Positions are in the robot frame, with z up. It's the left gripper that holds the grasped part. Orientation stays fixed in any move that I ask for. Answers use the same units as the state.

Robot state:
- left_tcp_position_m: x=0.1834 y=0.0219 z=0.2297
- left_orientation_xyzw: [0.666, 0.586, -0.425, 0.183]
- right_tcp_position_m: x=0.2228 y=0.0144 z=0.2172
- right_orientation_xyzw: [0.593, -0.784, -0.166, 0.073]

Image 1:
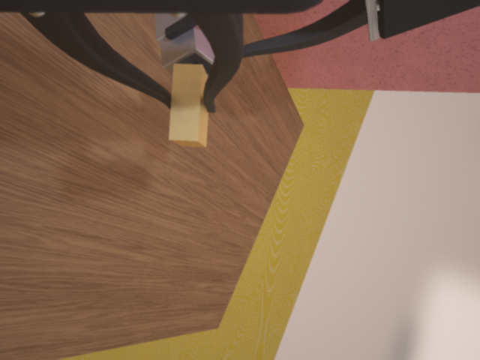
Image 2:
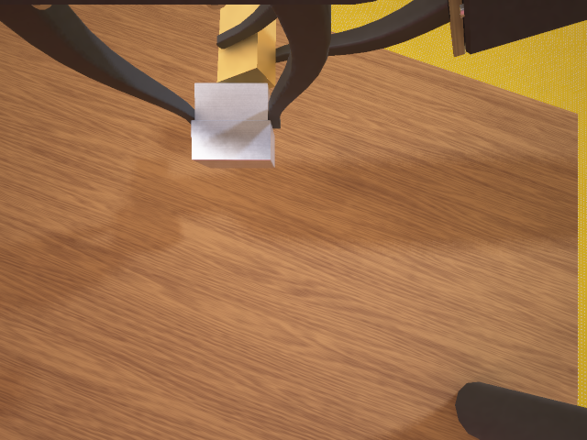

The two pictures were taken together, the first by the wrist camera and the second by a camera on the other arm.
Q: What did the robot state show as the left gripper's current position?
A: x=0.1834 y=0.0219 z=0.2297
